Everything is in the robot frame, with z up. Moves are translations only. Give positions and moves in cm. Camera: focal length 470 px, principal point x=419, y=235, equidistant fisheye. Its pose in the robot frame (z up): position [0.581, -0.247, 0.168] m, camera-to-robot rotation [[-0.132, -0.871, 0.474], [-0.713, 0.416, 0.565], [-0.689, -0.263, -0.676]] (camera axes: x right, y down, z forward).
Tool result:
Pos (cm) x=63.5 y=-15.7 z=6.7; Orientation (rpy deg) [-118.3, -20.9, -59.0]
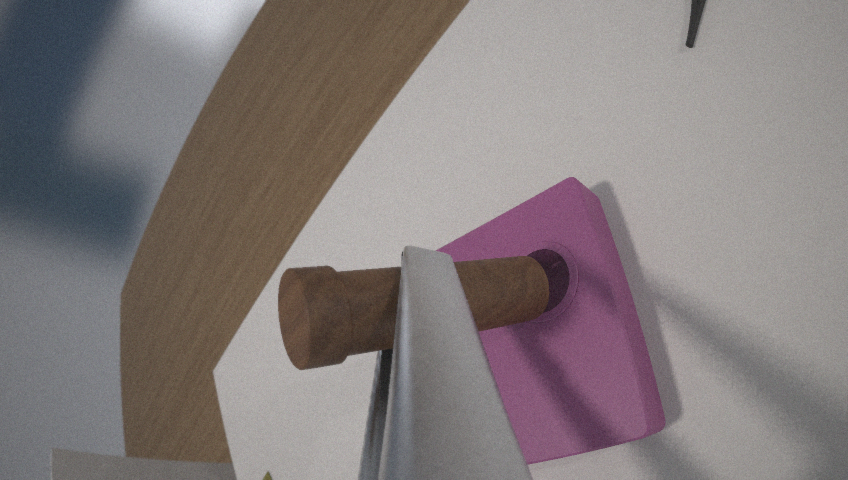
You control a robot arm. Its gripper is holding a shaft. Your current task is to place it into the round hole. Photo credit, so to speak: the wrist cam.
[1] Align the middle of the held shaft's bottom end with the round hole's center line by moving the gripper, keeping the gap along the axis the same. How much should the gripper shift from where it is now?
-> x=0.2 y=-0.4 z=0.0
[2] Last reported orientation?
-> [-118.3, -20.9, -59.0]
